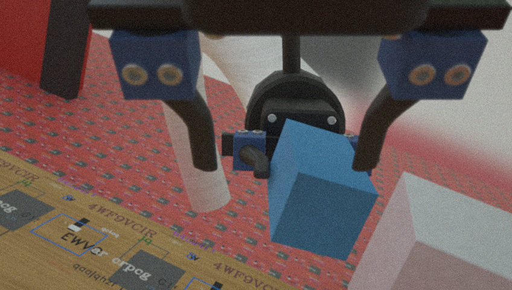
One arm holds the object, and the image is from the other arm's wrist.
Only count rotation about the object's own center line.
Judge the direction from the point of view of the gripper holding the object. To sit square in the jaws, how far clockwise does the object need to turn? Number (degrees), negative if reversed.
16
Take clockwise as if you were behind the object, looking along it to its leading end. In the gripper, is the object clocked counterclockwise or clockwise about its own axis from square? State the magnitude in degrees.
Counterclockwise, 16 deg
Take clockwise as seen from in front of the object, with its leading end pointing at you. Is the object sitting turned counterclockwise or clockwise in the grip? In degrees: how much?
Clockwise, 16 deg
